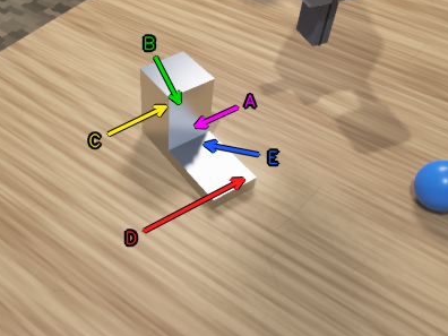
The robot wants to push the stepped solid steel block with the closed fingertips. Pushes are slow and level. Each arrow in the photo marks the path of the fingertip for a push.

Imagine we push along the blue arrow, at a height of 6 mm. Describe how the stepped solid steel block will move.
It slides, and turns clockwise by about 10° (seen from above).
